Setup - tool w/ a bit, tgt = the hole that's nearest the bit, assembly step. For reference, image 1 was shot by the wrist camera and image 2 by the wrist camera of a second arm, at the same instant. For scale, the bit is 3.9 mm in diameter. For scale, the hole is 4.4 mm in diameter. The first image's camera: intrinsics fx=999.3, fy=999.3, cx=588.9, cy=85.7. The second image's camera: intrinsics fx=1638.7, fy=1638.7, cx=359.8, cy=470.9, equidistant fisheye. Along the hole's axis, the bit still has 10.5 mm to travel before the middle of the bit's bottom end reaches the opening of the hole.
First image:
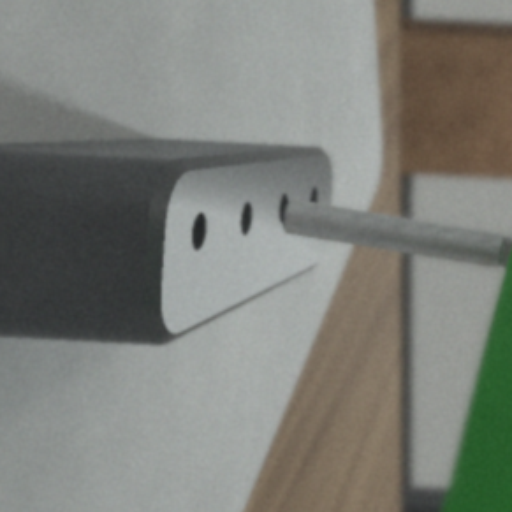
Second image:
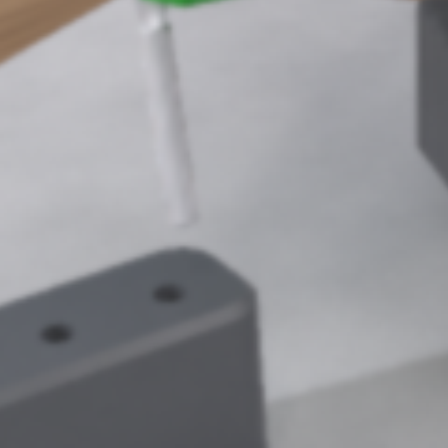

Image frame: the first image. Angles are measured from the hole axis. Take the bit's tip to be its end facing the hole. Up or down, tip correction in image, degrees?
Down 6°
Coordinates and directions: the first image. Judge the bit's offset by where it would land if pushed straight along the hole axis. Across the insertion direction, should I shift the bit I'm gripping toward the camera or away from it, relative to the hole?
I should shift it away from the camera.
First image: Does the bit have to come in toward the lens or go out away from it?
out
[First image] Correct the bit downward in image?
Yes
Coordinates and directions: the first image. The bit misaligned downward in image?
No
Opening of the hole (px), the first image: [199, 231]
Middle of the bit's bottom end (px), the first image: [287, 215]
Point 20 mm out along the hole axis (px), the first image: [372, 240]
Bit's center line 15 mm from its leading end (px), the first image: [417, 237]
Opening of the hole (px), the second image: [170, 293]
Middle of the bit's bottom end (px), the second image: [183, 222]
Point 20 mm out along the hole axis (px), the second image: [156, 148]
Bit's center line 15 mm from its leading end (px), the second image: [165, 105]
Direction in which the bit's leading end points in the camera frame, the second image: [0.10, 0.85, 0.52]
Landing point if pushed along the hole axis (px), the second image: [190, 297]
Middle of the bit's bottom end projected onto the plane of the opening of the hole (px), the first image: [195, 211]
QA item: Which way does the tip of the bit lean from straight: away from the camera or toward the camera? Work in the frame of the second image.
The tip leans 6° toward the camera.
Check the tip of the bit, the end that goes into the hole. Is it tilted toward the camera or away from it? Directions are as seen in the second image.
Toward the camera
